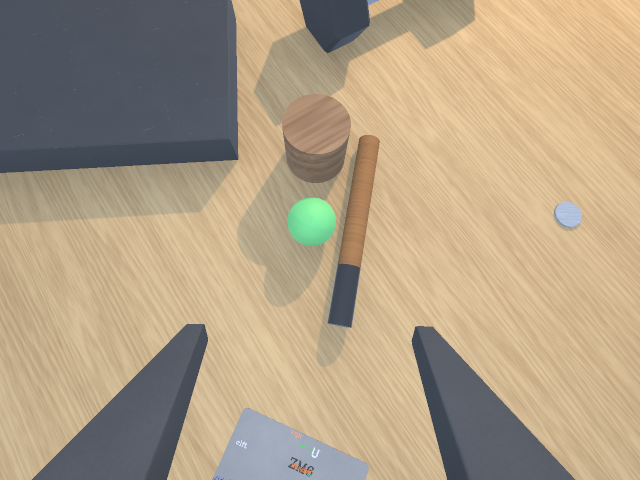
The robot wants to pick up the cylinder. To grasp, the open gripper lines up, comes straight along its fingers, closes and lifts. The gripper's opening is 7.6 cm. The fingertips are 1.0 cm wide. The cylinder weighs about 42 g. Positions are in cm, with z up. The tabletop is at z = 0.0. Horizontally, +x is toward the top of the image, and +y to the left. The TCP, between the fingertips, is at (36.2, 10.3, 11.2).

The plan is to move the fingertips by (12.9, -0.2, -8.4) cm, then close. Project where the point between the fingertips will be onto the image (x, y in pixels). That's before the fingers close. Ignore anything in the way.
(315, 143)

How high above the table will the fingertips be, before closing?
2.8 cm

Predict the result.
It's held firmly, and lifts cleanly.

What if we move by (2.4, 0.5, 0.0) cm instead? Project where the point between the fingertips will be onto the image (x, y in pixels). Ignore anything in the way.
(299, 269)

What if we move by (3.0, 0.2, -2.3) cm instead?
(306, 264)
